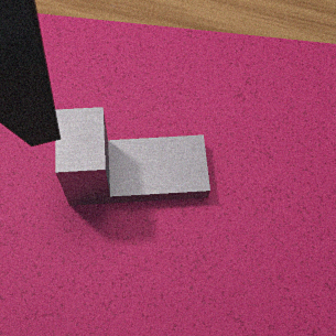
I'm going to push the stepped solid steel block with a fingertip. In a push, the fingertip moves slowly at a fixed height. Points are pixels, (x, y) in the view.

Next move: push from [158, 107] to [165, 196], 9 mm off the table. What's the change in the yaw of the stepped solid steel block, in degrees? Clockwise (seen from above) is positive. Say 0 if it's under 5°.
49

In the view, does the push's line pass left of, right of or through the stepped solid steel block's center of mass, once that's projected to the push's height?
Right of it

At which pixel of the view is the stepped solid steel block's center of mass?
[111, 162]

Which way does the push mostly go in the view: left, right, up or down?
down
